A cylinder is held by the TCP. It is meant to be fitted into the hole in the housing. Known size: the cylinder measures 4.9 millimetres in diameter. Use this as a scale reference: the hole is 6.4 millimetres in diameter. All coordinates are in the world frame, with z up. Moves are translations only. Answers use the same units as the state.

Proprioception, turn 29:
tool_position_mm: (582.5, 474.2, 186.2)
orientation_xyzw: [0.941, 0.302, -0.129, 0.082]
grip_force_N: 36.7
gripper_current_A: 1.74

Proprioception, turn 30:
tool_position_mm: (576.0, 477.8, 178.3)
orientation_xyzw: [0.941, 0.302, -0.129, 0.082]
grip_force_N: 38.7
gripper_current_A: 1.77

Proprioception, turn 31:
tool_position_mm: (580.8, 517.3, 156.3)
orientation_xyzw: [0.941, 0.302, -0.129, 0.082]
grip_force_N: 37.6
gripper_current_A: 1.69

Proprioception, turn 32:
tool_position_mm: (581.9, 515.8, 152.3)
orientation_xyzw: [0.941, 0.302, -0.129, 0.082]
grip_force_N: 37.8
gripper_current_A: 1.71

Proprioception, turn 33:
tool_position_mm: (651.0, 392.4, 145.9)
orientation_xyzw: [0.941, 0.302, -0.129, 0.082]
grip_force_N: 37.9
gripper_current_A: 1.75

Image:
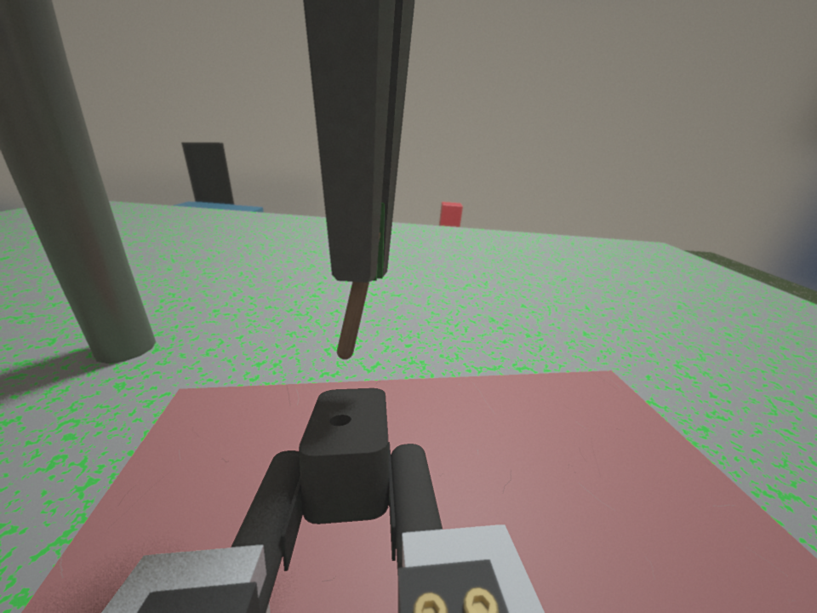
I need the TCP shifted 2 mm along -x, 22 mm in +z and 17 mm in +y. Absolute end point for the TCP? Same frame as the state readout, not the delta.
(649.0, 409.4, 167.9)
